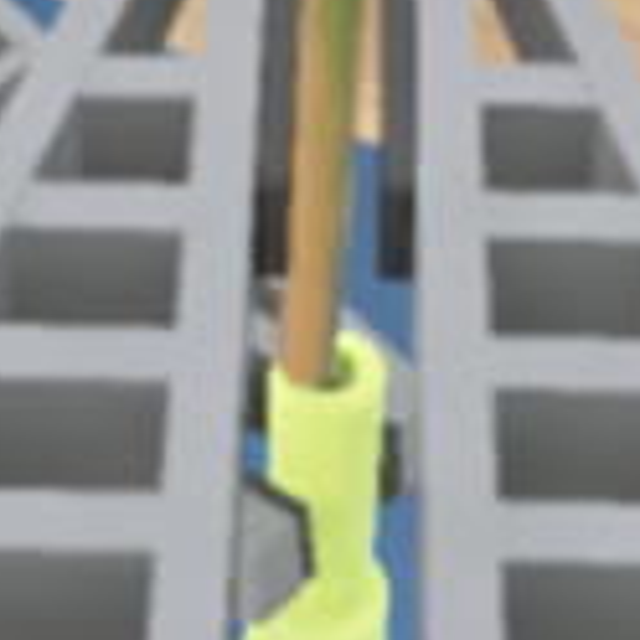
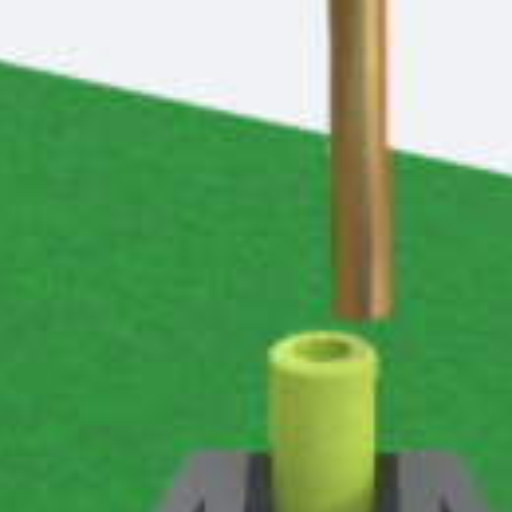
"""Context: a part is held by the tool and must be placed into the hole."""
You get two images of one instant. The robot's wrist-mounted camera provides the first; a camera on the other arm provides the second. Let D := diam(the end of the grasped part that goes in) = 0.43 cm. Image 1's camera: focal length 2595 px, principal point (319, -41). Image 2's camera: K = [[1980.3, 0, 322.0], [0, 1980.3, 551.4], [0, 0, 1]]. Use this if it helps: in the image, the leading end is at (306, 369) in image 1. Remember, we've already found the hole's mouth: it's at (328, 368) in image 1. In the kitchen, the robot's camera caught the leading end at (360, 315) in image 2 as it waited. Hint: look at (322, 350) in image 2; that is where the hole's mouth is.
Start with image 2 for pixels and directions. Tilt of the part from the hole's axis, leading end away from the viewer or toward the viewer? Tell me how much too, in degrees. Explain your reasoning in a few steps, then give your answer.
If it were straight, the part would be seen about 68° from end-on
It's seen about 69° from end-on
Its rear end leans 69 - 68 = 1° away from the viewer, so its leading end points toward the viewer
Answer: 1° toward
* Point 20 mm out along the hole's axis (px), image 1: (337, 171)
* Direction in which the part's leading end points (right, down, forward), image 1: [-0.05, 0.77, 0.63]
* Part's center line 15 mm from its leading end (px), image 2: (359, 122)
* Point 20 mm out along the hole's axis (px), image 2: (322, 93)
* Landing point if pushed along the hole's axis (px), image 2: (360, 348)
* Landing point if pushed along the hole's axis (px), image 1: (305, 394)
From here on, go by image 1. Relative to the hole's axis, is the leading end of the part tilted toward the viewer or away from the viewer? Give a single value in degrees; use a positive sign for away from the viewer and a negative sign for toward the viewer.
0
